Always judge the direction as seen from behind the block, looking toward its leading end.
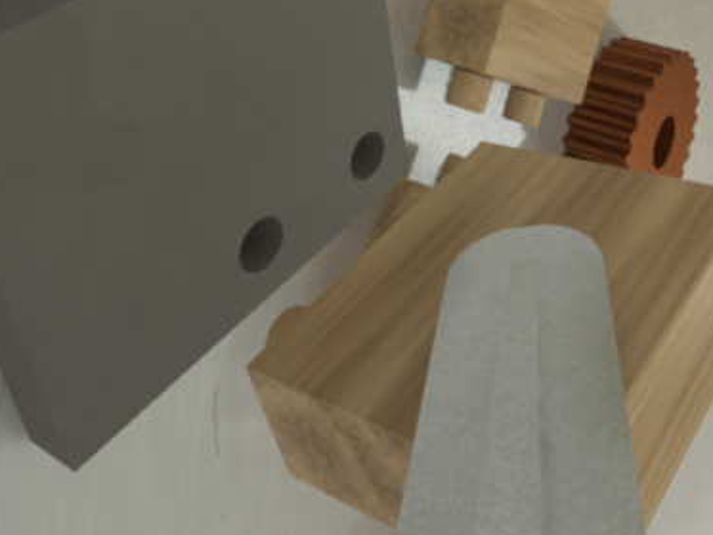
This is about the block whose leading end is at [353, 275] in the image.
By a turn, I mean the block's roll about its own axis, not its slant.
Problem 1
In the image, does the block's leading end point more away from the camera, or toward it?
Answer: away
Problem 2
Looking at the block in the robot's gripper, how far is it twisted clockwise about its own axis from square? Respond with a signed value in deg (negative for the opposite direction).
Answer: -6
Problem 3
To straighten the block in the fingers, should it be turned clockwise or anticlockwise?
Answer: clockwise
